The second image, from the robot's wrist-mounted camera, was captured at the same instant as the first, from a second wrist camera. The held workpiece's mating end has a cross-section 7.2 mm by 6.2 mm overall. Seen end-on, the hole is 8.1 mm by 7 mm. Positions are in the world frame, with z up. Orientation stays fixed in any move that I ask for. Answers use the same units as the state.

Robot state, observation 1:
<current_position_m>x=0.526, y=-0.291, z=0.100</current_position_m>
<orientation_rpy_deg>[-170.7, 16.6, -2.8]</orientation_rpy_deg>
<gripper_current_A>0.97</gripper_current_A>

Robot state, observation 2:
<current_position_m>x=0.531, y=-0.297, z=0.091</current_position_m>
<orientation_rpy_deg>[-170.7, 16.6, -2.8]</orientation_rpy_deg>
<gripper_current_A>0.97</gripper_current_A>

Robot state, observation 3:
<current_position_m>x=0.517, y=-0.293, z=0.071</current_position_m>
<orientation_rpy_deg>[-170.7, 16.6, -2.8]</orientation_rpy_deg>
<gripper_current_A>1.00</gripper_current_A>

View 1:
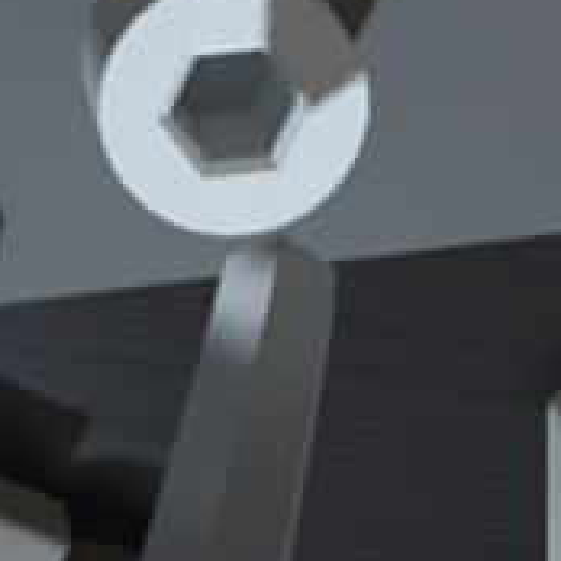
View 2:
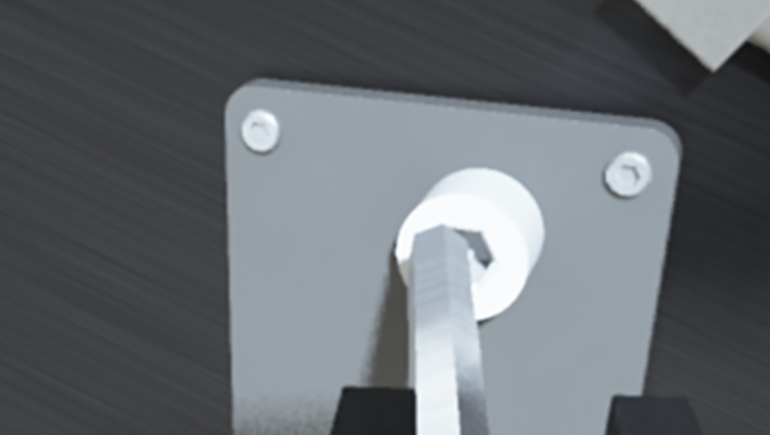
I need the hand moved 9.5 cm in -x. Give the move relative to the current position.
x=-0.095, y=0.000, z=0.000
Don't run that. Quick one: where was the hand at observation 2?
x=0.531, y=-0.297, z=0.091
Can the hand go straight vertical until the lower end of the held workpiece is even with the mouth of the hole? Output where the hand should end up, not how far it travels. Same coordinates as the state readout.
x=0.517, y=-0.293, z=0.058
